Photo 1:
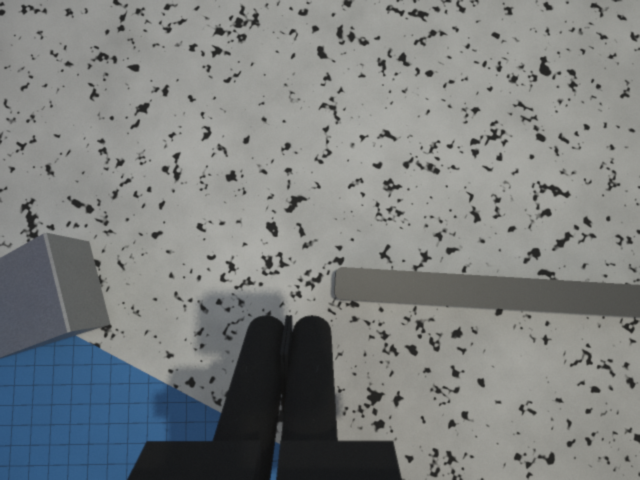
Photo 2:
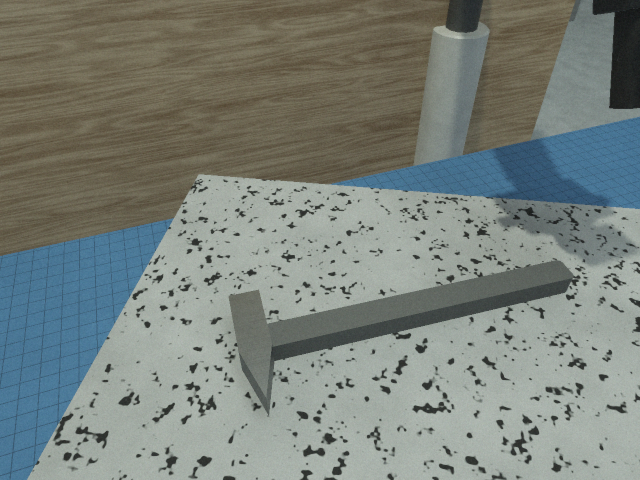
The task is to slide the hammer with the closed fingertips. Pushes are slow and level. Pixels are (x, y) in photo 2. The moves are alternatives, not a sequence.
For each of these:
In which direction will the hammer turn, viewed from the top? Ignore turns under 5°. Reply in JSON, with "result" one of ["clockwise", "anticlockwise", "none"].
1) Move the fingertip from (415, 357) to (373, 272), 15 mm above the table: {"result": "anticlockwise"}
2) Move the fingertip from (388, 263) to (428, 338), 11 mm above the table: {"result": "clockwise"}
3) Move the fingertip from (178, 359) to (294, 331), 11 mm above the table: {"result": "none"}
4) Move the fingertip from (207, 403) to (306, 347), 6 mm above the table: {"result": "anticlockwise"}
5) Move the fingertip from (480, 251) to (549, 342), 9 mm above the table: {"result": "clockwise"}
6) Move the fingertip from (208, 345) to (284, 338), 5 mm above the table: {"result": "none"}
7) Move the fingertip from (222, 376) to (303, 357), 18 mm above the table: {"result": "anticlockwise"}
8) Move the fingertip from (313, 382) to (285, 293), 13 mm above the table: {"result": "anticlockwise"}
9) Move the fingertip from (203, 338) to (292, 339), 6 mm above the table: {"result": "none"}
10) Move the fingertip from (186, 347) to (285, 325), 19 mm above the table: {"result": "none"}
